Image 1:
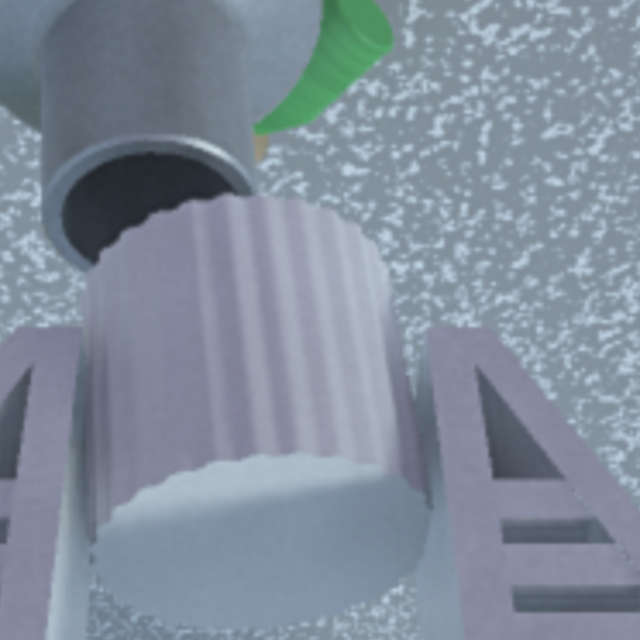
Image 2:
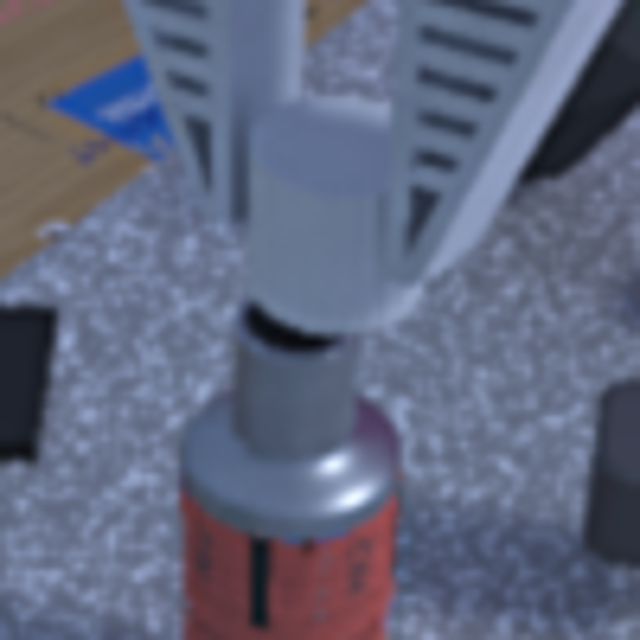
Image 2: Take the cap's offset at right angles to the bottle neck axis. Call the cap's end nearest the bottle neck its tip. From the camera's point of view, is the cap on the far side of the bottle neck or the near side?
The near side
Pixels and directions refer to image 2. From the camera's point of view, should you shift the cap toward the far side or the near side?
The far side
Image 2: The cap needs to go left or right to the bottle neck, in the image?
Left
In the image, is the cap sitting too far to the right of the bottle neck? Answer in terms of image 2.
Yes
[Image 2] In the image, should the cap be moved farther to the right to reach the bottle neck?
No
